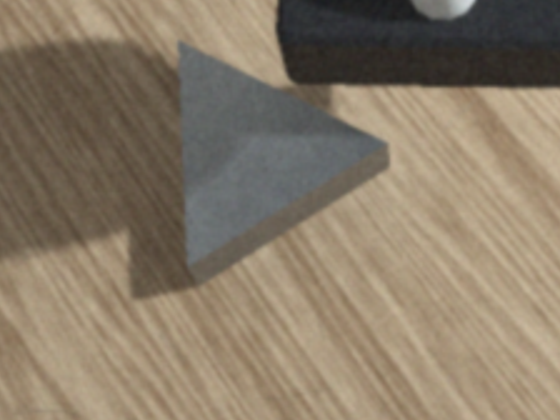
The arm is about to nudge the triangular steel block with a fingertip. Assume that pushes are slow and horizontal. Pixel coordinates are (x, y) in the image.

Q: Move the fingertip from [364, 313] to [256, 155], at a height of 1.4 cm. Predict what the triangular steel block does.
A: It slides along with almost no turn.
